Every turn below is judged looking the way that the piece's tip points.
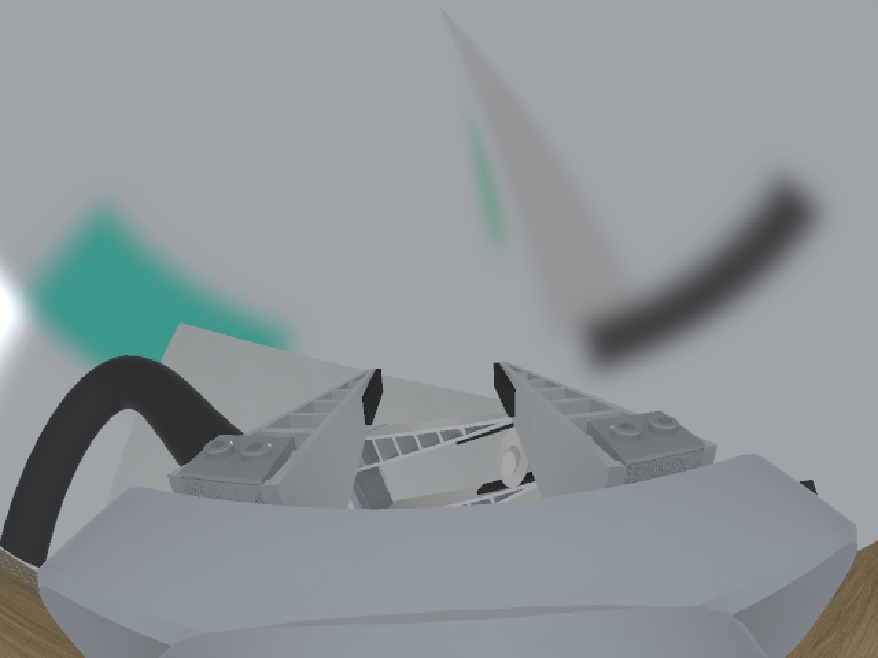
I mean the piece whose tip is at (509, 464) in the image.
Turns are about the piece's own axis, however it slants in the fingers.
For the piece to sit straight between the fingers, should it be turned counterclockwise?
no
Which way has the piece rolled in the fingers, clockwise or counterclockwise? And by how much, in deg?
27° counterclockwise
